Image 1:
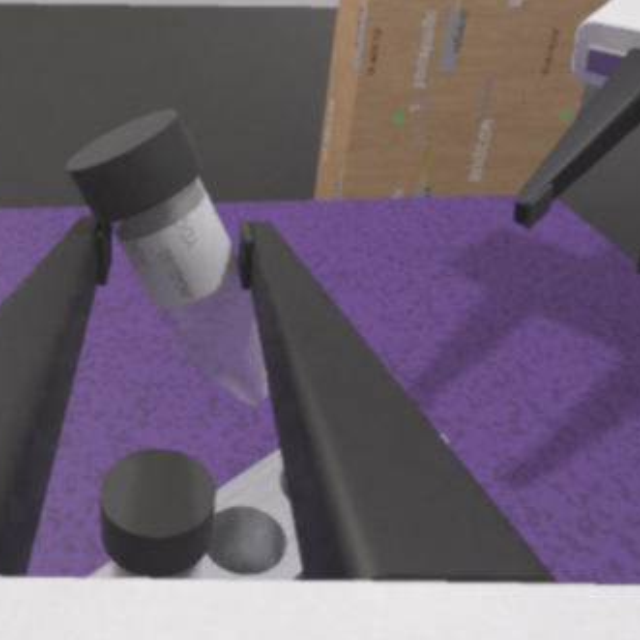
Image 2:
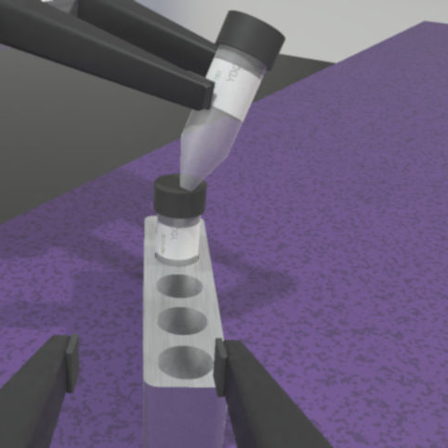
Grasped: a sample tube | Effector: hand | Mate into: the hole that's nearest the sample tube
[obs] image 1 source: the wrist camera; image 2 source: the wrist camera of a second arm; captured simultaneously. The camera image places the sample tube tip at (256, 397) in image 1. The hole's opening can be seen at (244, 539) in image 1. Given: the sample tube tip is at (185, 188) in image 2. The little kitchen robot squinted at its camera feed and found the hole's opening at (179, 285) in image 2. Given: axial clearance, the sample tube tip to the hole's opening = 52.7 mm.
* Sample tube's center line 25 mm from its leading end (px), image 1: (216, 320)
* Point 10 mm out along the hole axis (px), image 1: (246, 514)
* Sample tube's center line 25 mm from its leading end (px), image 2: (207, 137)
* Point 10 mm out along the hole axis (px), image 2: (180, 268)
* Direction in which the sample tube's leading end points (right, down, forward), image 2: [-0.40, 0.87, 0.28]
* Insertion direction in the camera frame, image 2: [-0.04, 0.81, 0.59]
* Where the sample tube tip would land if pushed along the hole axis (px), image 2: (180, 285)
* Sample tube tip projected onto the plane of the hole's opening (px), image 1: (242, 538)
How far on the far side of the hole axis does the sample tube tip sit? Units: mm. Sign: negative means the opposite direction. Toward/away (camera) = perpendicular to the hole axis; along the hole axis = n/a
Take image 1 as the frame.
0.2
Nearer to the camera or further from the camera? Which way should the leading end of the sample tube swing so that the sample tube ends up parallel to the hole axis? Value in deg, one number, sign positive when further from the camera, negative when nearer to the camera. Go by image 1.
2
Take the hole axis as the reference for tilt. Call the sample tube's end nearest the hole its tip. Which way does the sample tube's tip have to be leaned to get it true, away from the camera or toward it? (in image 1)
Away
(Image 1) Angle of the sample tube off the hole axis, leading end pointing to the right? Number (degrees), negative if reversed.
28
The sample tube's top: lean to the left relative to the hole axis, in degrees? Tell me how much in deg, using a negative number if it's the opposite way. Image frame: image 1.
28
